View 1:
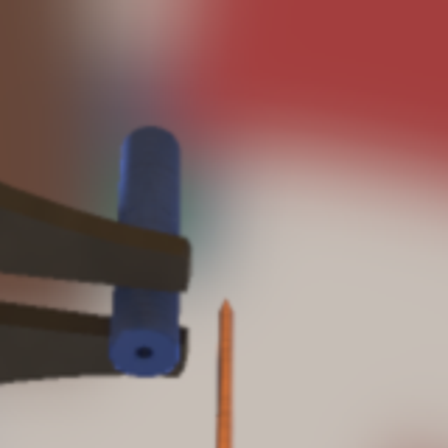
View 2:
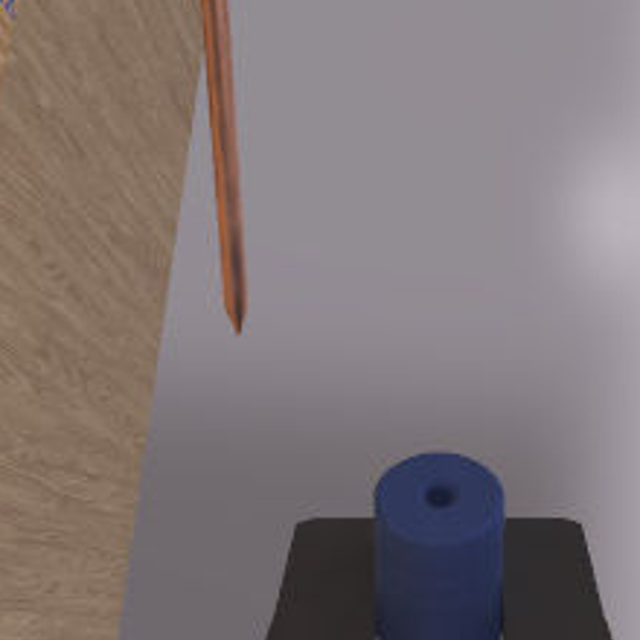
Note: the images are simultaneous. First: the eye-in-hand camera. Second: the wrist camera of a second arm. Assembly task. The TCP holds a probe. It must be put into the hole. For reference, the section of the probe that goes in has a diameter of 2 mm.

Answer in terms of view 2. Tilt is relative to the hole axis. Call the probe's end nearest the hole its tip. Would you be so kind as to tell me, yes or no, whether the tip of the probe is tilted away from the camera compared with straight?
Yes

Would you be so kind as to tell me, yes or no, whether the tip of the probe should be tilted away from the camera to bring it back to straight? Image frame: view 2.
No

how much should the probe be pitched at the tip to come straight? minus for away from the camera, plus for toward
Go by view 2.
+2°

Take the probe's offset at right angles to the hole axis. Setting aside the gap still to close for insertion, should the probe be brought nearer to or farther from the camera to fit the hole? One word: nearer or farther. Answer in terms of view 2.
nearer

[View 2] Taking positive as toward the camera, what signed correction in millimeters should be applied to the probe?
+12.1 mm

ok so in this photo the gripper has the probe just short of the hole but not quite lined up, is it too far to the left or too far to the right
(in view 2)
too far to the left

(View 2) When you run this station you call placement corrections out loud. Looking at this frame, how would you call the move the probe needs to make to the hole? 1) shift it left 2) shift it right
2
